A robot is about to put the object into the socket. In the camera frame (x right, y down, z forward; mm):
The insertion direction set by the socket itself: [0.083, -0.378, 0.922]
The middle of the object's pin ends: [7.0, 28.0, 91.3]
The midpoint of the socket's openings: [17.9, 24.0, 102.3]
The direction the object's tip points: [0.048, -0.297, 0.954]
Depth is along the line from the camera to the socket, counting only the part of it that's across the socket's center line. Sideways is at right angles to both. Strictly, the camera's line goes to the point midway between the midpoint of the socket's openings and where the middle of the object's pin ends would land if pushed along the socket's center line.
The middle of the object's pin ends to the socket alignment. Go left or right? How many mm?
right, 9.9 mm

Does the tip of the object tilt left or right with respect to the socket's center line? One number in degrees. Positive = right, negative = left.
-2

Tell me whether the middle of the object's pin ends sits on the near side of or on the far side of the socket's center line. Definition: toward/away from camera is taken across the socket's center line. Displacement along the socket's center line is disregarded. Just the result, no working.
near side

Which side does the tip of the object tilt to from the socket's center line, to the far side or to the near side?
far side
